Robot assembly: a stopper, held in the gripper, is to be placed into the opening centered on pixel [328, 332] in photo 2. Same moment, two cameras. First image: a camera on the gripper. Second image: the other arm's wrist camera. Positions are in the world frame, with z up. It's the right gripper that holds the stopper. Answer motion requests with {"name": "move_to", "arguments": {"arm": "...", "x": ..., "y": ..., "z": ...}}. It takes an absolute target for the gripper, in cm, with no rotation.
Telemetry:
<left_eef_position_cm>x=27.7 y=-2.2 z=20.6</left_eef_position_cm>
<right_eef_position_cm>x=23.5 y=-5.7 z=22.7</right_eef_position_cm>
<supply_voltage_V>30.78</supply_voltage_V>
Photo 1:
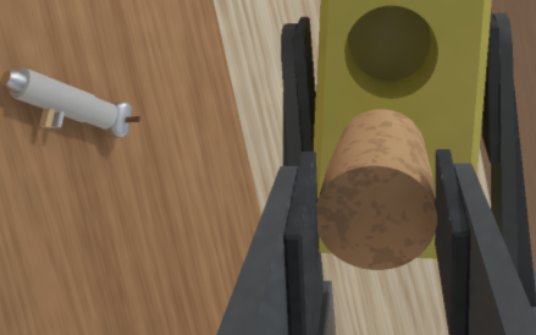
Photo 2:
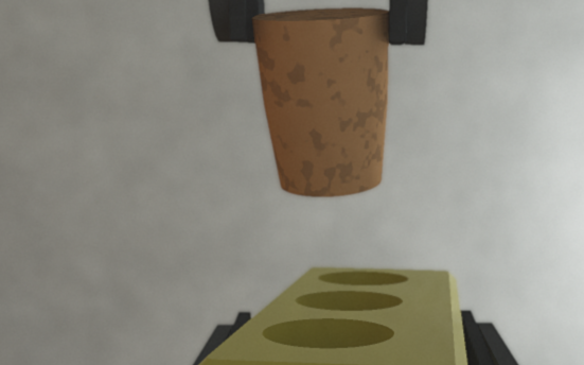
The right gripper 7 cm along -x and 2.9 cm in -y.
{"name": "move_to", "arguments": {"arm": "right", "x": 16.5, "y": -8.6, "z": 22.7}}
